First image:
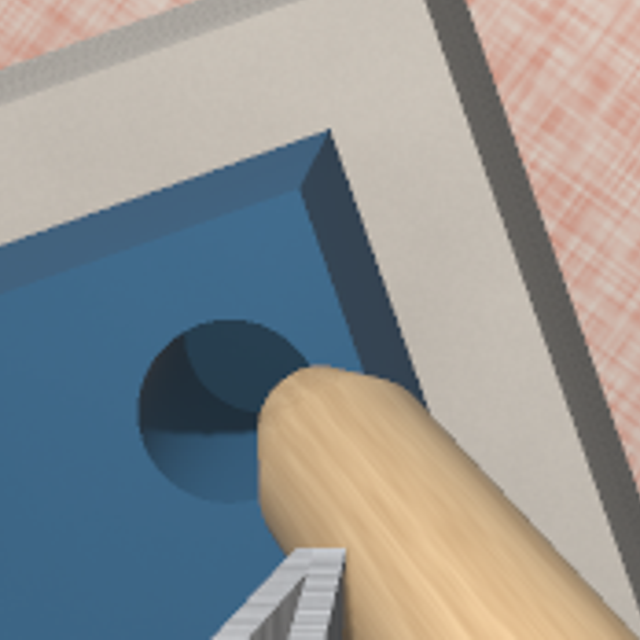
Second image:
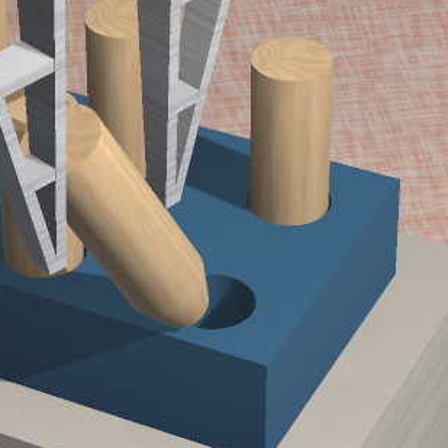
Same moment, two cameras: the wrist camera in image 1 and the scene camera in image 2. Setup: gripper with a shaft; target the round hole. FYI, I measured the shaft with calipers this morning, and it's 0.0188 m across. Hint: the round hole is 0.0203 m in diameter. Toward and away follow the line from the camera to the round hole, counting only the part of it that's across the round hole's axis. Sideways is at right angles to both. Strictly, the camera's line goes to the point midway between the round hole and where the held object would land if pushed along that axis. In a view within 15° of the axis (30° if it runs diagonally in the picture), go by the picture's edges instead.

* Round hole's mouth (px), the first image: (229, 411)
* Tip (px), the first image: (309, 418)
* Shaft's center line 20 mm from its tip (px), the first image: (382, 512)
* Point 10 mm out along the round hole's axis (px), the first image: (212, 450)
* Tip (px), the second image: (185, 305)
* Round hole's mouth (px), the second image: (211, 301)
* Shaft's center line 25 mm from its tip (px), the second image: (139, 245)
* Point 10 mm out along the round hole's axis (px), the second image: (211, 266)
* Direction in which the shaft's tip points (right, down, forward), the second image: [0.45, 0.58, 0.68]
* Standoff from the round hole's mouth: 4 mm
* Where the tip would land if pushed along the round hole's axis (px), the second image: (185, 321)
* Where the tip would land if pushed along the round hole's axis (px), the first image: (314, 401)

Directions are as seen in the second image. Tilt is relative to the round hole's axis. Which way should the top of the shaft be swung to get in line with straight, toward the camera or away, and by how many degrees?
Away from the camera, 17°

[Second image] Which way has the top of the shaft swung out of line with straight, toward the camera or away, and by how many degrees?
Toward the camera, 17°

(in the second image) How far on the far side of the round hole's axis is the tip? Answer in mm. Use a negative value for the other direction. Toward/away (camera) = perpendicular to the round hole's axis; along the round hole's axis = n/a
-7

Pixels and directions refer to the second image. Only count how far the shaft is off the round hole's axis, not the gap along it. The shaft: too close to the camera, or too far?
Too close

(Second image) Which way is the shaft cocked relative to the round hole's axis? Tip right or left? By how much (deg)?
23 degrees right

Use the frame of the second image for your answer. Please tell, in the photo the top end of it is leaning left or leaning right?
left

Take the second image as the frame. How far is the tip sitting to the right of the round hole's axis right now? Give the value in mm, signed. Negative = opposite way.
-6

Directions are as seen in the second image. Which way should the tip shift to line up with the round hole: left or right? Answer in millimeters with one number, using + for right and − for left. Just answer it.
6
